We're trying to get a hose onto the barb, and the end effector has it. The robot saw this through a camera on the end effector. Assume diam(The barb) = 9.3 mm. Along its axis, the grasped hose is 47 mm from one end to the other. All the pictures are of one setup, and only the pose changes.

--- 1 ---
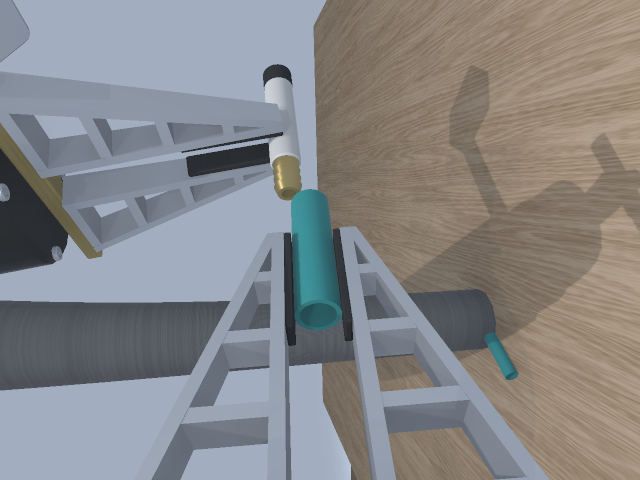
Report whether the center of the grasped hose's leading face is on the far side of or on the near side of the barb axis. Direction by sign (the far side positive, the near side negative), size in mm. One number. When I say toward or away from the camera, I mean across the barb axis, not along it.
2.8
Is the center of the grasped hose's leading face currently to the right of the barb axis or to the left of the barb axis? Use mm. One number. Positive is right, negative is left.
6.3
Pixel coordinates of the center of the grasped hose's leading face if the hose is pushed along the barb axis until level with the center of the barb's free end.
(308, 196)

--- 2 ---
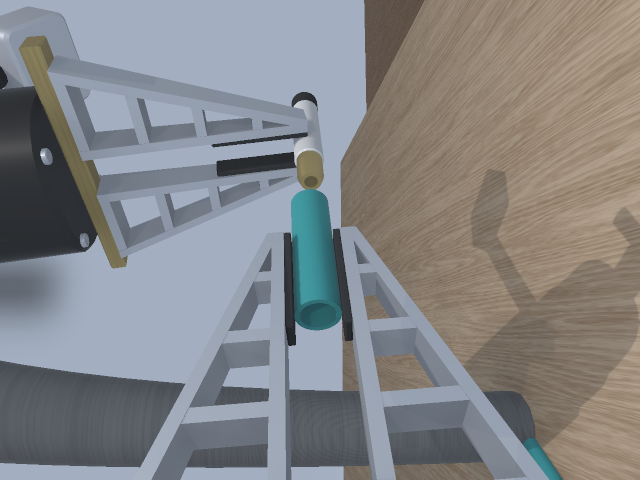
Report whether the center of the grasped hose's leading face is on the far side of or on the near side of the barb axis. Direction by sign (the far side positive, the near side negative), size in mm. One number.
2.2
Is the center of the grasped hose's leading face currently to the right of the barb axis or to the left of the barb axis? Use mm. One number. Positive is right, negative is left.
-1.1
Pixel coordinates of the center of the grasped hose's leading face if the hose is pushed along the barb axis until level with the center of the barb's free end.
(308, 187)

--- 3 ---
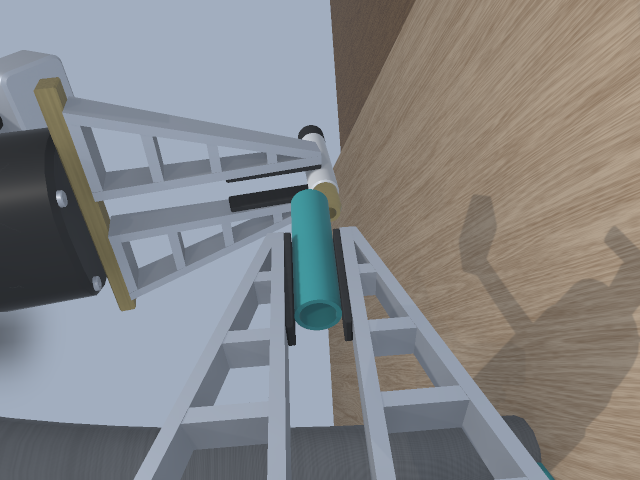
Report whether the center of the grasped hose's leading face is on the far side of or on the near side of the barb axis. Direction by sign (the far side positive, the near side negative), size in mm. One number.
-6.0
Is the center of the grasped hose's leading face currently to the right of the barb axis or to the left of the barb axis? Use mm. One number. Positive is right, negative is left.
-5.8
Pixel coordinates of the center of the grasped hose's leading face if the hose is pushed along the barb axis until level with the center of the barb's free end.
(309, 202)

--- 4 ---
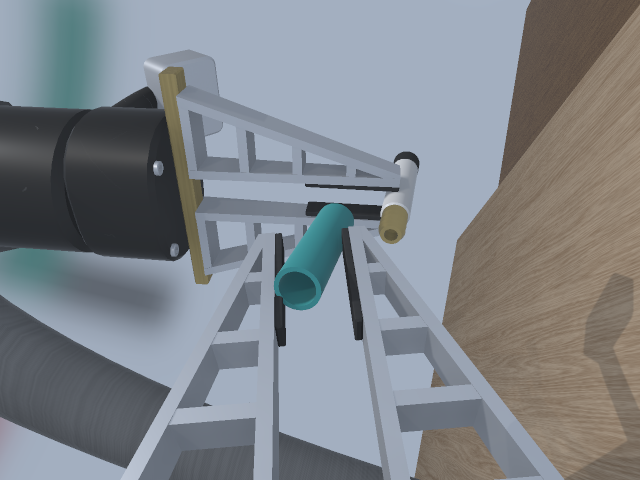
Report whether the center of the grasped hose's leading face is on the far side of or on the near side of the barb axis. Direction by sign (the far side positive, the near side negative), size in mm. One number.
-1.0
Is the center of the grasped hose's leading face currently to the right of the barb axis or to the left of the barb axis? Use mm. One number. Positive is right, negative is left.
-18.8
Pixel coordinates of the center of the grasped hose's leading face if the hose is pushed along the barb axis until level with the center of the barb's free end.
(337, 216)

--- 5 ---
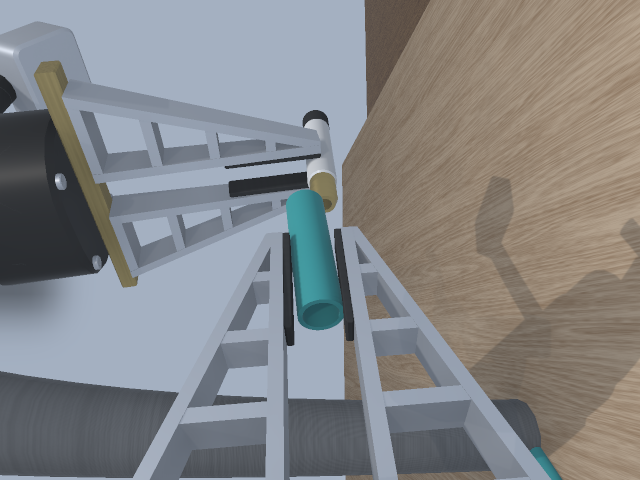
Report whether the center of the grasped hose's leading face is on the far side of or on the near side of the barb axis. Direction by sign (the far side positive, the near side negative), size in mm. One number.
-3.4
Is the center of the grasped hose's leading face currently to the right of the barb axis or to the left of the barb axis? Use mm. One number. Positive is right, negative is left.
-6.7
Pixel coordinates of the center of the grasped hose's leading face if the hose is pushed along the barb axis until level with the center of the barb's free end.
(304, 198)

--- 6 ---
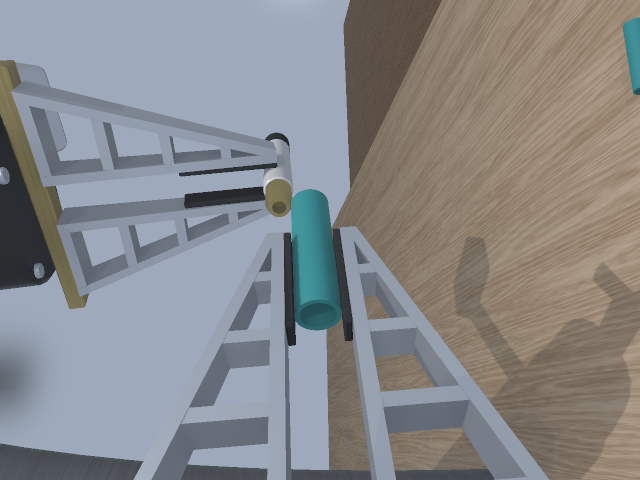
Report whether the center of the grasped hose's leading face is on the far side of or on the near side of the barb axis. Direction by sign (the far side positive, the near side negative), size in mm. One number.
-1.1
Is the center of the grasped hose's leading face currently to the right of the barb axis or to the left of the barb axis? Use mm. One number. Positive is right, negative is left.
10.0
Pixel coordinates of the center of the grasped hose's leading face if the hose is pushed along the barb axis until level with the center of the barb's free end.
(309, 201)

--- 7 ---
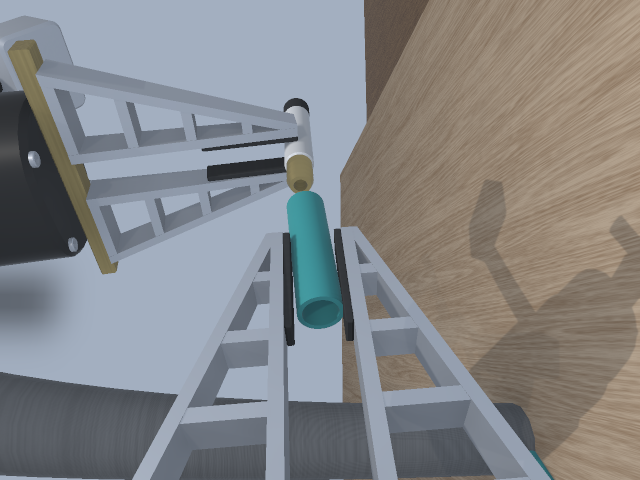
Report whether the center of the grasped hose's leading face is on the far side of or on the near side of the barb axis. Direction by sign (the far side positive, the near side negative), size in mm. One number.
2.6
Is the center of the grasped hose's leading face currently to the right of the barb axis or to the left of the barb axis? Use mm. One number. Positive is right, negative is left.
1.2
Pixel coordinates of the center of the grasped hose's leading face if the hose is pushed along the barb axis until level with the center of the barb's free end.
(304, 191)

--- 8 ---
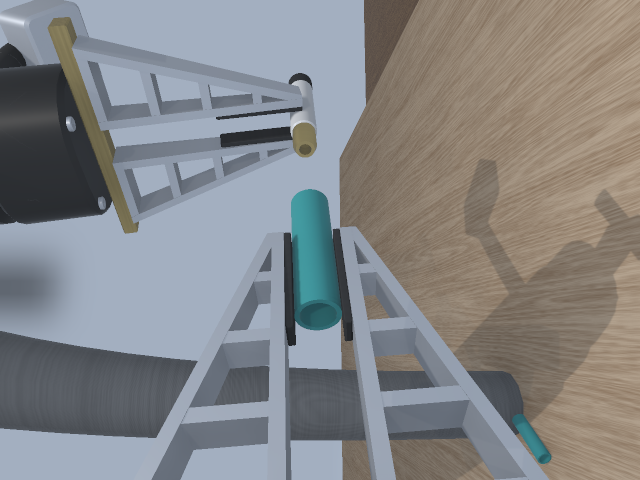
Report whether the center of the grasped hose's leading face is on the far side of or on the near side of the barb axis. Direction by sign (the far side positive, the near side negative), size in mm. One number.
0.0
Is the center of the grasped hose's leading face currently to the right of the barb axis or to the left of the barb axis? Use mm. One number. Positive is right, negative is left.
0.0
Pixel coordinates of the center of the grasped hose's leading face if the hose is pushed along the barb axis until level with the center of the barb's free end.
(305, 149)
